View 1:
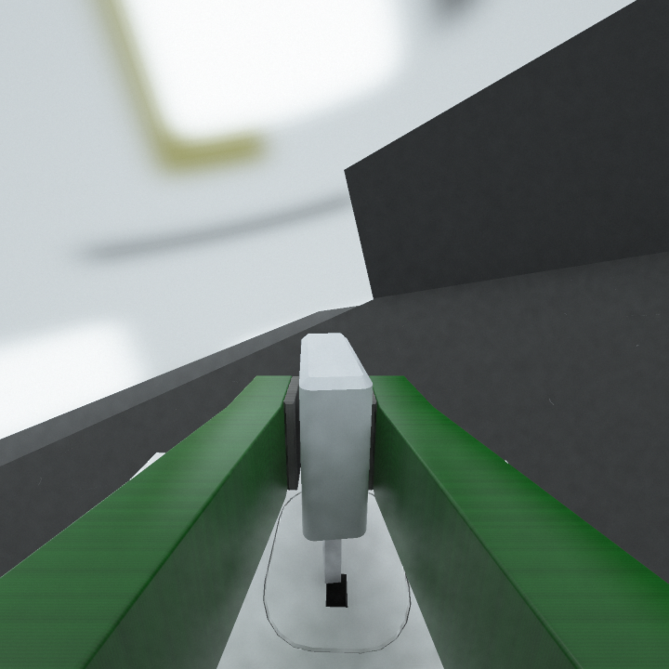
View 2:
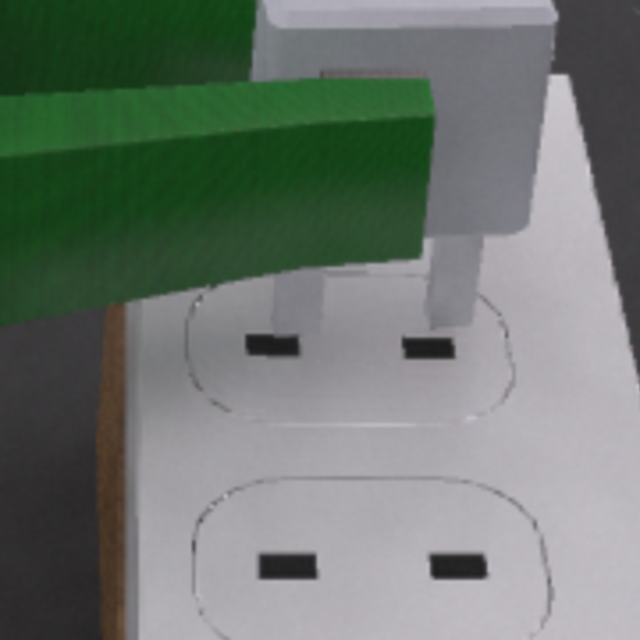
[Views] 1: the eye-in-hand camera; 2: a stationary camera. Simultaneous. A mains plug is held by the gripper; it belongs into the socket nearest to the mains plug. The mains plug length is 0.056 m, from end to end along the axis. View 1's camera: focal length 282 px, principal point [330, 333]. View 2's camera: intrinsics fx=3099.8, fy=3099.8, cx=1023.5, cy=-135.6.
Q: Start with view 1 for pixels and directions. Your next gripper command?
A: Twist the mains plug 6 degrees clockwise, as seen from its back end. Move the mains plug 2.4 mm to the right and 2.9 mm nearer to the camera. Then push it straight in.

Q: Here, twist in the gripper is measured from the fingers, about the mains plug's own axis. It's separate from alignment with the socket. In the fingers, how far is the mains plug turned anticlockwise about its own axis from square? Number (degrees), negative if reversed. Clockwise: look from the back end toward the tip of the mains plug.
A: +5

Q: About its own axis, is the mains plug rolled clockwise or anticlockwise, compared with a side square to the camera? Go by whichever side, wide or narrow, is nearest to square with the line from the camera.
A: Anticlockwise
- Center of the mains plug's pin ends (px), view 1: [328, 531]
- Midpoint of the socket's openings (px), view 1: [336, 547]
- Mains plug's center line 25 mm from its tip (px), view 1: [328, 457]
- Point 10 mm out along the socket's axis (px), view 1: [337, 517]
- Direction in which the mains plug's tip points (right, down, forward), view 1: [-0.01, 0.97, 0.23]
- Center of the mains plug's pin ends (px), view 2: [372, 325]
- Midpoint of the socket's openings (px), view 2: [351, 346]
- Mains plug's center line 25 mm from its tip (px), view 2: [389, 179]
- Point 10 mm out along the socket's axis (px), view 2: [359, 289]
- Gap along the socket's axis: 2.1 mm
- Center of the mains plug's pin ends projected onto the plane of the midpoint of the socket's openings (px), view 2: [370, 336]
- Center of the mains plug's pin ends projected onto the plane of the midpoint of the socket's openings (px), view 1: [328, 537]

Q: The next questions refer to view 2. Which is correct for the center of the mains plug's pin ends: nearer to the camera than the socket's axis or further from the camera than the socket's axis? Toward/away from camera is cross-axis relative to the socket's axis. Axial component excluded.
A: Further

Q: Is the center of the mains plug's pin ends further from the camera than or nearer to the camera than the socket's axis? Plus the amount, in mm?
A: Further, 2.8 mm

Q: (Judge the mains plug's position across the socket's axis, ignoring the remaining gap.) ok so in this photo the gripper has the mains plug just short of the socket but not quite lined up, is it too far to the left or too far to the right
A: too far to the right
